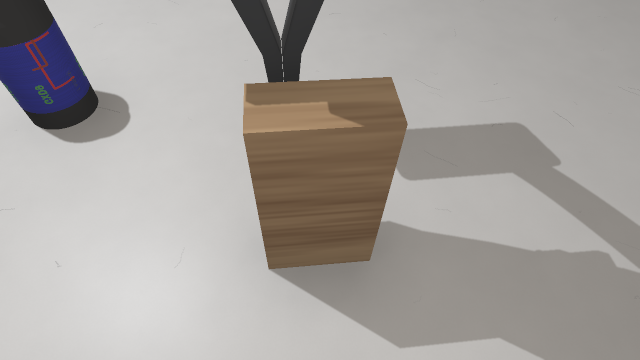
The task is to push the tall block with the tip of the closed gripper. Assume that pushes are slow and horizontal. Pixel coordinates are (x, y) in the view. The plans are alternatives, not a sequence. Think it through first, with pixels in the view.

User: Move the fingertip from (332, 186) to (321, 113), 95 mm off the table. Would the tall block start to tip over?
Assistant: Center of mass: (319, 189)
The push is 95 mm up, and the edge of the base is 13 mm past the center of mass.
Tipping takes table friction over about 0.1, and most tables have more.
Answer: Yes

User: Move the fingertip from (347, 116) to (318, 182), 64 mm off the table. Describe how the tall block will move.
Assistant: Center of mass: (319, 189)
The push is 64 mm up, and the edge of the base is 15 mm past the center of mass.
Tipping takes table friction over about 0.2, and most tables have more.
Answer: It starts to tip over.
